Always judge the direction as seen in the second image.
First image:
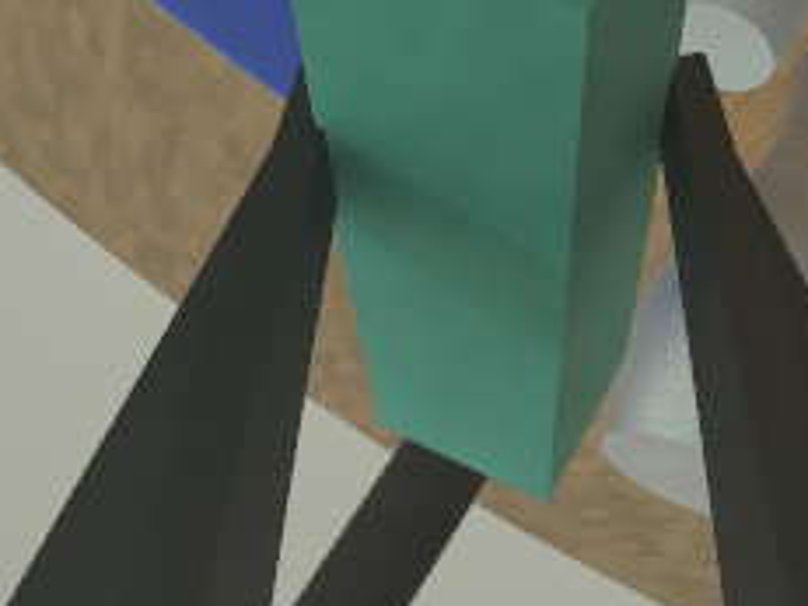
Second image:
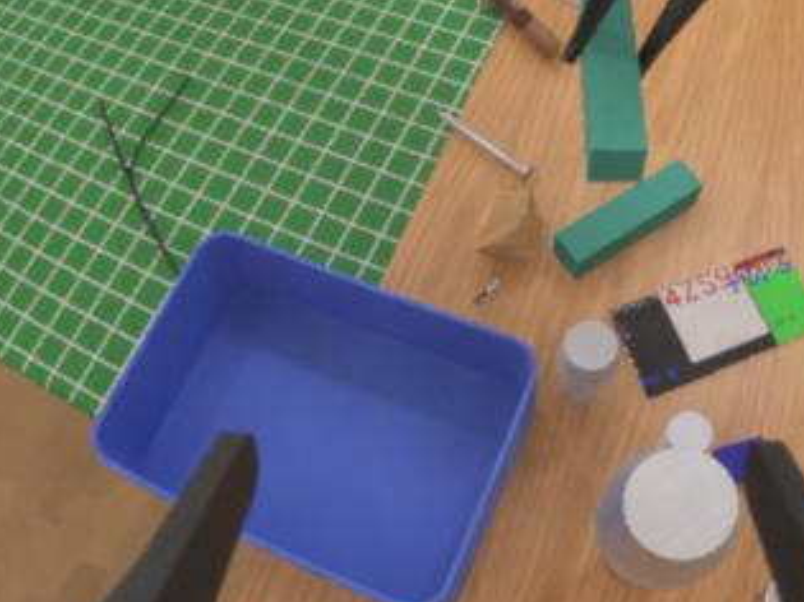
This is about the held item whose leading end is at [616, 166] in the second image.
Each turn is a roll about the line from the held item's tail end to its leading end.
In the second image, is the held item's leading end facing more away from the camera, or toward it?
toward
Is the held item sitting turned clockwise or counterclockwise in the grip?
counterclockwise
